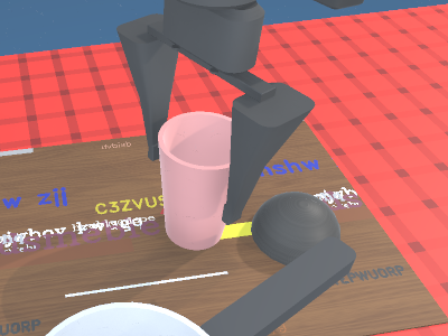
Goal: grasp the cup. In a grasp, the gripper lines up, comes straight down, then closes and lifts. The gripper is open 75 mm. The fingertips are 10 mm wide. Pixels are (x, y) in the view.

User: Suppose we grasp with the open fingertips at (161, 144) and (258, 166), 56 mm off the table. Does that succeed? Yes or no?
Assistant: No
